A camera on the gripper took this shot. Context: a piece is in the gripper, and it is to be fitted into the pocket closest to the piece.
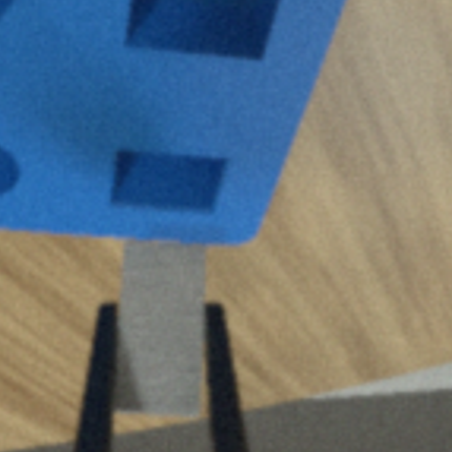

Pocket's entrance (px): [166, 184]
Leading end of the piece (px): [165, 249]
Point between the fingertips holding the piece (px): [161, 314]
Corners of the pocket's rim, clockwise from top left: [117, 152], [226, 161], [210, 213], [110, 205]
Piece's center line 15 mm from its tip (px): [161, 332]
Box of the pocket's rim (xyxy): [110, 152, 226, 213]
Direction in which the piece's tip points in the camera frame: [0.05, -0.95, 0.30]
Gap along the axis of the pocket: 12.9 mm
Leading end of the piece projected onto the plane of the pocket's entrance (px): [165, 193]
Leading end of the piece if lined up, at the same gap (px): [166, 241]

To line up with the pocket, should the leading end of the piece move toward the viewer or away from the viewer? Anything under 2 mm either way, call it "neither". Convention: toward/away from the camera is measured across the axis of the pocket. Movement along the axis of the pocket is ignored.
Toward

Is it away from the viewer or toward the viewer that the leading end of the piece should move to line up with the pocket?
Toward

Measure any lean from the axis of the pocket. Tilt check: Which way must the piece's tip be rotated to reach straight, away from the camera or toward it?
The tip must be rotated 20° away from the camera.

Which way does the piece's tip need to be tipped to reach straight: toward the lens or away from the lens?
Away from the lens, by 20°.

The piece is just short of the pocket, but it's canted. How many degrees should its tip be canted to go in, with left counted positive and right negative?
+3°

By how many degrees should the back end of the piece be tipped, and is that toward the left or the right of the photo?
3°, toward the right.
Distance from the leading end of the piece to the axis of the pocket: 2.8 mm
